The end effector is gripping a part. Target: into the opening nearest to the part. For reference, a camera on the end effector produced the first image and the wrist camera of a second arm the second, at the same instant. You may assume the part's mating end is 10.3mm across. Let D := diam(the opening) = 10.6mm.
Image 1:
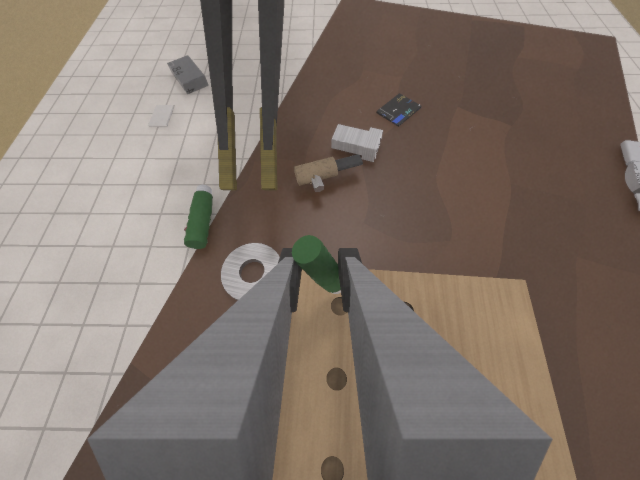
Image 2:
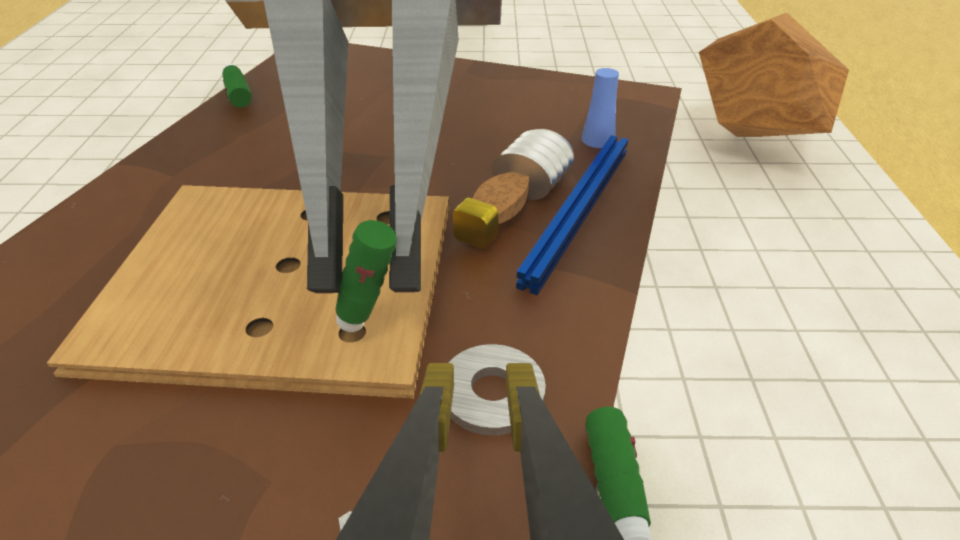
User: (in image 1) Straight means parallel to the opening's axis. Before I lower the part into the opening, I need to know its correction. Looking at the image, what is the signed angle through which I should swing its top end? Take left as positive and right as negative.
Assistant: -19°
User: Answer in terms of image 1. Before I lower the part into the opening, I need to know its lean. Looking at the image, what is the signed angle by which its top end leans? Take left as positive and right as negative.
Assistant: 19°
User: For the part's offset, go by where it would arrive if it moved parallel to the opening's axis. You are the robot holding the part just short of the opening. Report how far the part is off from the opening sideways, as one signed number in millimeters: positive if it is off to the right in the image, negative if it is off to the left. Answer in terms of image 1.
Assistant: -2 mm
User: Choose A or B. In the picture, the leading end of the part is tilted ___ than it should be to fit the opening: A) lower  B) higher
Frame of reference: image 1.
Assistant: A
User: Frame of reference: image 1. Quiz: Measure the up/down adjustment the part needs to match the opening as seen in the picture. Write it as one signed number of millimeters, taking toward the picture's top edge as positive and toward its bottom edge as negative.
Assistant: -8 mm
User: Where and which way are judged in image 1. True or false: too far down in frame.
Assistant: False
